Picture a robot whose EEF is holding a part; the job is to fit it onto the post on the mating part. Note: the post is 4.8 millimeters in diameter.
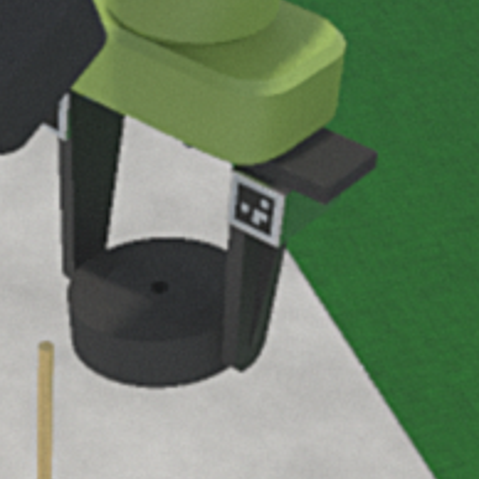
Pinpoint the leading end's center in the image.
[162, 334]
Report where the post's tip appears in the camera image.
[45, 346]
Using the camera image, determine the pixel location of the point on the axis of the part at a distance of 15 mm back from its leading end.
[159, 292]
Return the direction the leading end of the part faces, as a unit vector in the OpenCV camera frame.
[0.09, 0.83, 0.55]
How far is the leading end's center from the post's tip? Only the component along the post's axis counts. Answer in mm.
5.0 mm
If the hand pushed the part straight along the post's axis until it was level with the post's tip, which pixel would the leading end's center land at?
[161, 347]
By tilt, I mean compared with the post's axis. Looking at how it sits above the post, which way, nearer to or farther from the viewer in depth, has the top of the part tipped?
Away from the viewer
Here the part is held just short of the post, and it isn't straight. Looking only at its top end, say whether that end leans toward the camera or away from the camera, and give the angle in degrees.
Away from the camera, 5°
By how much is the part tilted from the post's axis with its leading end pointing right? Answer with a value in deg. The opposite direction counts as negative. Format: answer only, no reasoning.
+6
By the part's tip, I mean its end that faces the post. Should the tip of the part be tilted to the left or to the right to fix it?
The tip should be tilted to the left.
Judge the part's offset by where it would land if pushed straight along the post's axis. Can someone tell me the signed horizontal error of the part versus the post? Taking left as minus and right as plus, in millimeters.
+34.3 mm
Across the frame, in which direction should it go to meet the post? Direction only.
left
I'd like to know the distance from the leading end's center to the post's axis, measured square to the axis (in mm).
34.3 mm
